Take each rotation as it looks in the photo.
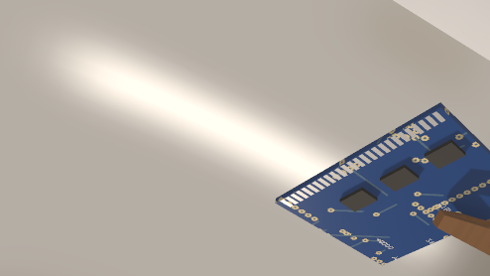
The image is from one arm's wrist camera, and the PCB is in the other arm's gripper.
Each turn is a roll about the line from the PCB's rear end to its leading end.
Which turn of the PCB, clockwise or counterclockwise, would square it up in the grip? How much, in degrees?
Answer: Counterclockwise, 30°
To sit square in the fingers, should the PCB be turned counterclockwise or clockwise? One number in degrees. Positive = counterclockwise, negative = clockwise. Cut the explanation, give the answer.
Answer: +30
